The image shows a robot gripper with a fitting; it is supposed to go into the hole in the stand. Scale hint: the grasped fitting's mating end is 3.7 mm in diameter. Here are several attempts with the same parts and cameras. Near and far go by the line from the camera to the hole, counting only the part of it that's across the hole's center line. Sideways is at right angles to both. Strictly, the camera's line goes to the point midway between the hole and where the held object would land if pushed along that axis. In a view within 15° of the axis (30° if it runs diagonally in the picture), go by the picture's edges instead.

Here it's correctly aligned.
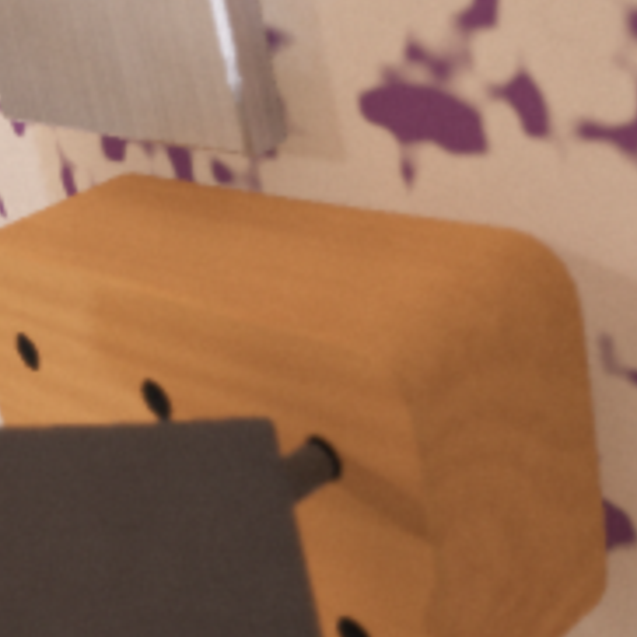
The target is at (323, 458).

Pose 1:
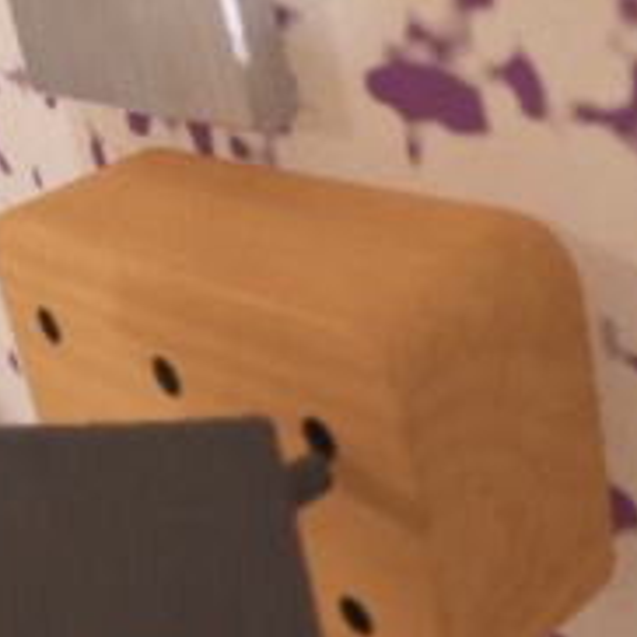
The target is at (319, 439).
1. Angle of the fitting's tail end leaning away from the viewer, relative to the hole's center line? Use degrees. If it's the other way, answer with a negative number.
-5

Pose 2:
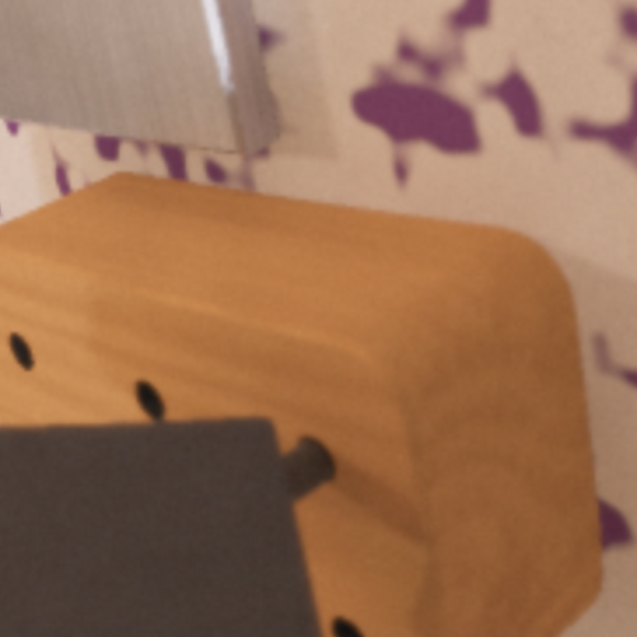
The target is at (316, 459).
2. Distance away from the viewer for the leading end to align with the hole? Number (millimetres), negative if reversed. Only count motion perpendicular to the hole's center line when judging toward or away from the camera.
0.0

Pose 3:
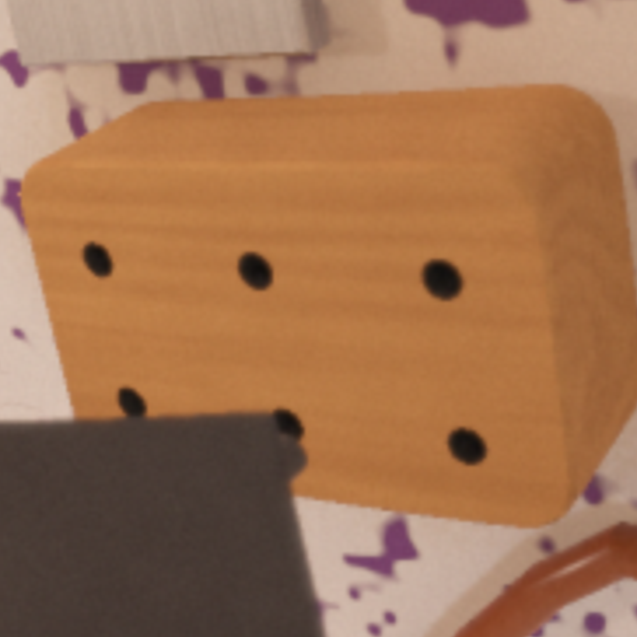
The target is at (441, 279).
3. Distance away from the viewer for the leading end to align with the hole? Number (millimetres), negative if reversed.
-3.1

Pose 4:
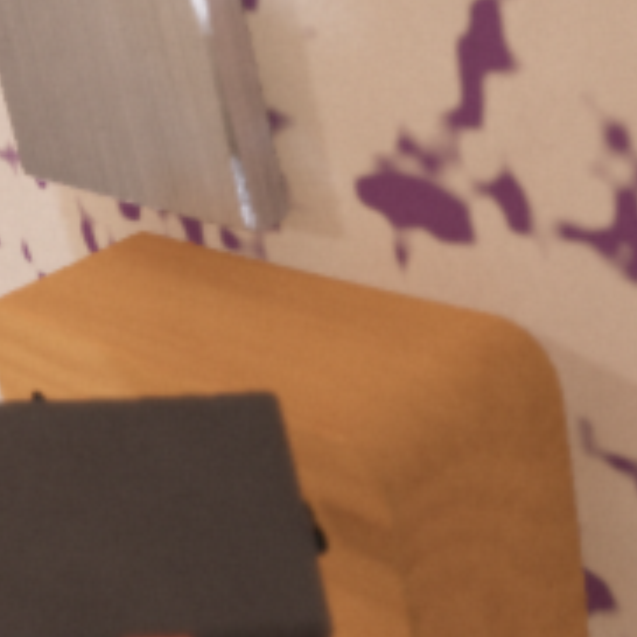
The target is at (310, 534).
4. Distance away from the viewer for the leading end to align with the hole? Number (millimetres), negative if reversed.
2.9
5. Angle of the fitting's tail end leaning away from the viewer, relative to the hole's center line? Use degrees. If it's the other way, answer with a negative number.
-18

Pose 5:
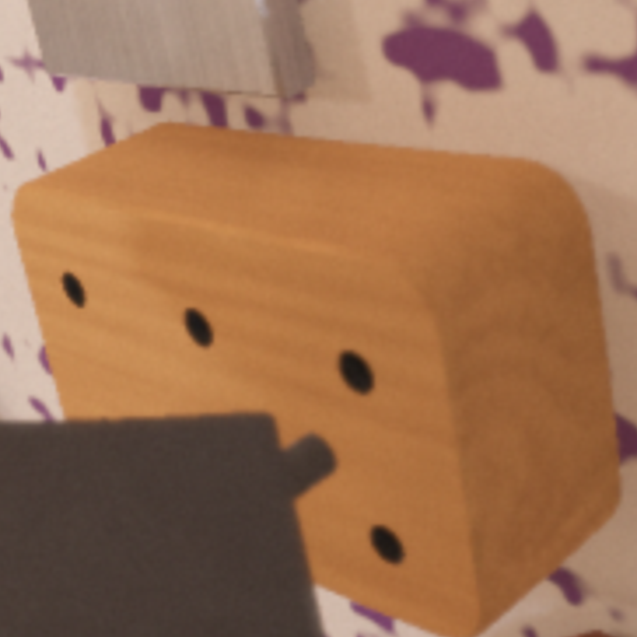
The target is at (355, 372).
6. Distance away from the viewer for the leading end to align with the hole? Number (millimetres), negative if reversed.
5.2
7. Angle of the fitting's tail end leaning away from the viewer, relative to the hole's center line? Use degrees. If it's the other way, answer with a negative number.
5

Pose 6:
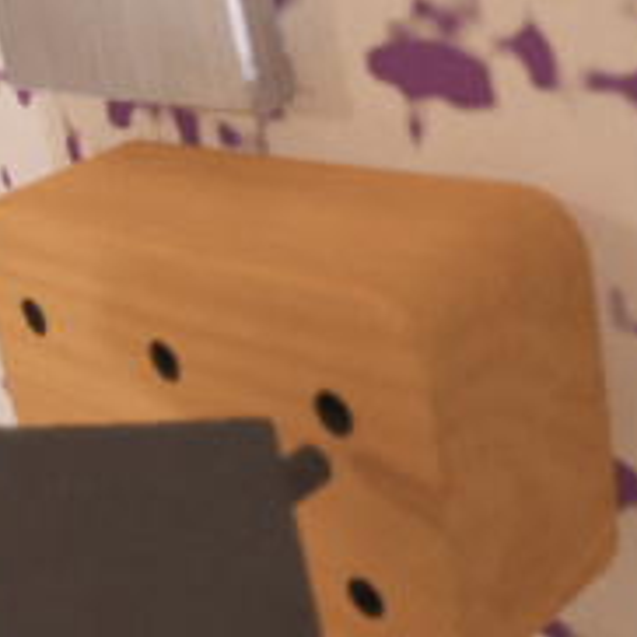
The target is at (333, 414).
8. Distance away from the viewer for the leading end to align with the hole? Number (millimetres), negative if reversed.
-2.3
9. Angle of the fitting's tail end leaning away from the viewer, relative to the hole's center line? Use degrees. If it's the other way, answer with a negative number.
0

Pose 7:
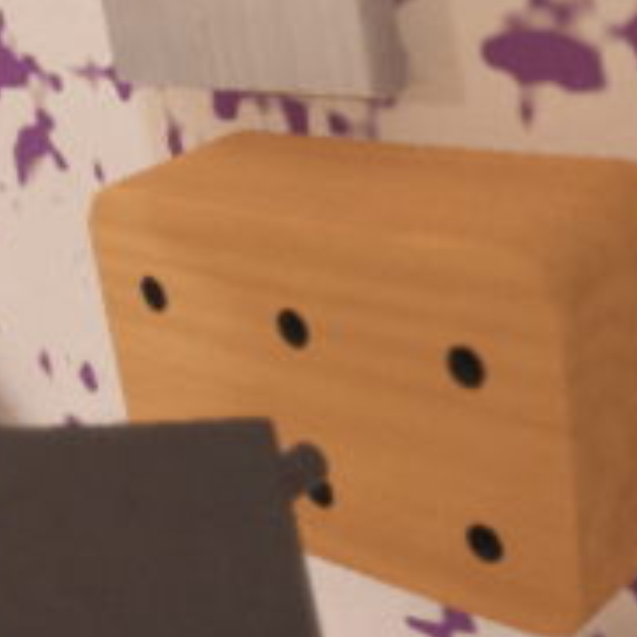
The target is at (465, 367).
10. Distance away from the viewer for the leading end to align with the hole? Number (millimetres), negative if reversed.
-1.3
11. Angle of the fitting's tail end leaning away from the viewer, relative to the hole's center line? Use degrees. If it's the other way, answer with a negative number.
0
